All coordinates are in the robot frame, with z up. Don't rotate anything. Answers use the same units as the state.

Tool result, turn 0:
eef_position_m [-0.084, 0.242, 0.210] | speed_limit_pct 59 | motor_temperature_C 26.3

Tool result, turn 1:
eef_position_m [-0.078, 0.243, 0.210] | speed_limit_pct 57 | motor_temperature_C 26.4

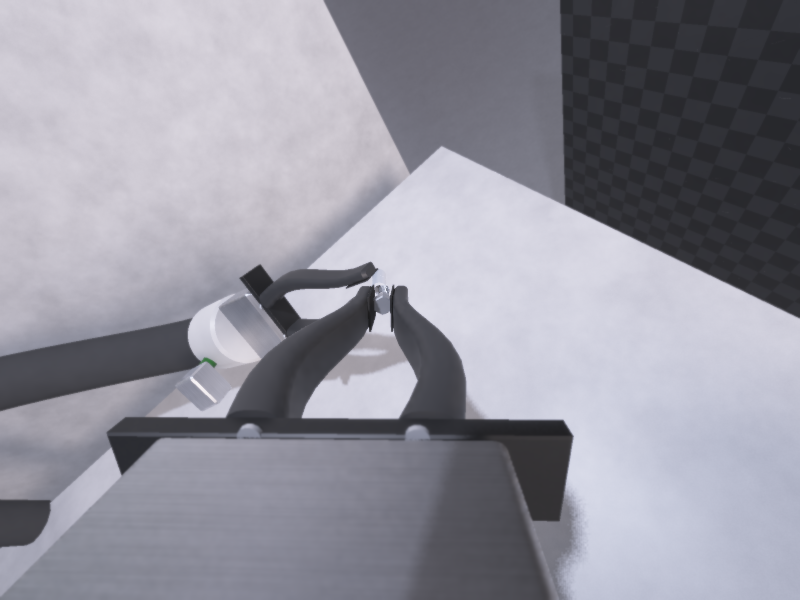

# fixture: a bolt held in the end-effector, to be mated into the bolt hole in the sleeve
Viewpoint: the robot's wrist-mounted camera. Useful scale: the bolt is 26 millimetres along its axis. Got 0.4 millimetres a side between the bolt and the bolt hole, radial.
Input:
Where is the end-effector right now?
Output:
[-0.078, 0.243, 0.210]
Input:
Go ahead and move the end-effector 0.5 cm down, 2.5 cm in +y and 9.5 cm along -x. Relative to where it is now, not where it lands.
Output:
[-0.095, 0.025, -0.005]
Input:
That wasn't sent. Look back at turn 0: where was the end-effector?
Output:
[-0.084, 0.242, 0.210]
